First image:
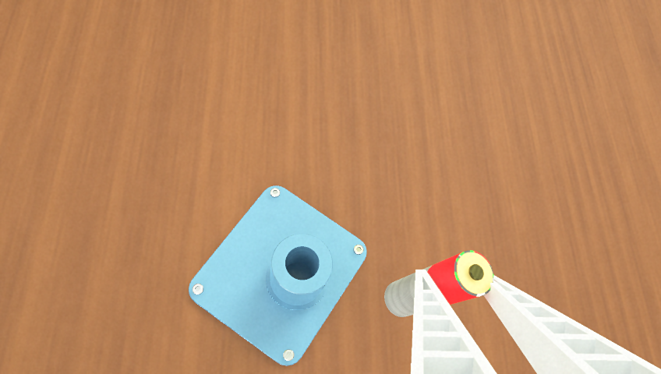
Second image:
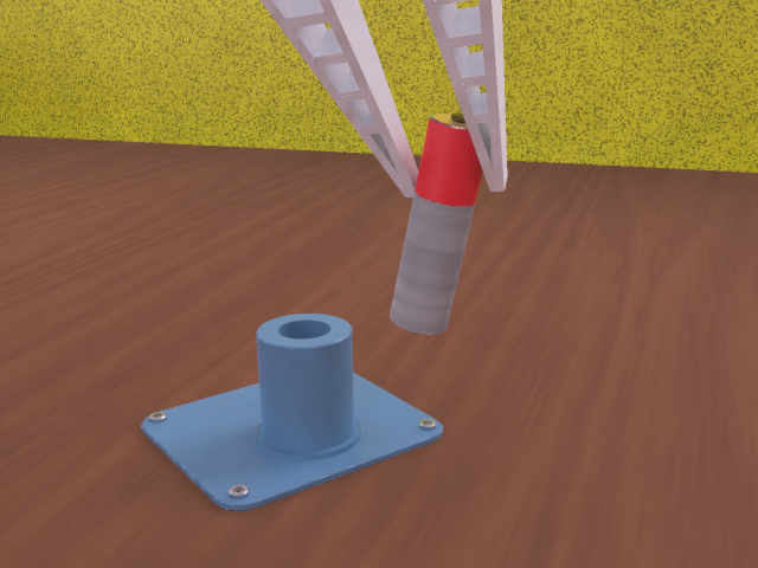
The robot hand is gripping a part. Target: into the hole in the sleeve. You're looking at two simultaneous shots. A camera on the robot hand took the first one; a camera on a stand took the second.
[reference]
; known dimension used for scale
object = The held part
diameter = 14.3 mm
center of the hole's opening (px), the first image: (302,263)
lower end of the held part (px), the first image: (400,298)
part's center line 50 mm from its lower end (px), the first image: (475,272)
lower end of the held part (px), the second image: (418,322)
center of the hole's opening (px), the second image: (304,329)
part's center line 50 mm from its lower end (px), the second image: (461,121)
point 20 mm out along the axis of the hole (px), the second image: (301,260)
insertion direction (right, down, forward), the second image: [0.01, 0.95, 0.30]
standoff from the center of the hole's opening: 12.5 mm
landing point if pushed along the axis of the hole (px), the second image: (418,369)
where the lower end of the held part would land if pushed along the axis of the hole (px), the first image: (392,303)
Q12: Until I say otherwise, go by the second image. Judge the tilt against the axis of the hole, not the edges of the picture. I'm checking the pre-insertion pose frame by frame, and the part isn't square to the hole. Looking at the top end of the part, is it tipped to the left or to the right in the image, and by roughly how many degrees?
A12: To the right, about 10.8°
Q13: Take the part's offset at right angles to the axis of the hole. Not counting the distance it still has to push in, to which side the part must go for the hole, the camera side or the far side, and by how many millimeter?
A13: To the far side, 29.9 mm.
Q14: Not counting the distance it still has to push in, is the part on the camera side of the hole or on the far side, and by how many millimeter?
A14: On the camera side, 29.9 mm.
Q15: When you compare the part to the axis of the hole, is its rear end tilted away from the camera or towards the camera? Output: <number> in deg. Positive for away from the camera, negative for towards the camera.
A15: -4.2
